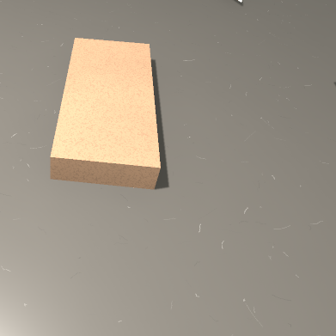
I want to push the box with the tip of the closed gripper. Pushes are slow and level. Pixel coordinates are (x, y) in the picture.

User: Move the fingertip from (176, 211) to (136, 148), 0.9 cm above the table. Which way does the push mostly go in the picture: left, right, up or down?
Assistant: up

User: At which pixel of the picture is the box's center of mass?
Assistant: (107, 100)

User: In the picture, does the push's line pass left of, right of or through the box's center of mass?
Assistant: Through it

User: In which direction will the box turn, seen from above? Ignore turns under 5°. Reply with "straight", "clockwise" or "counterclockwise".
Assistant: straight
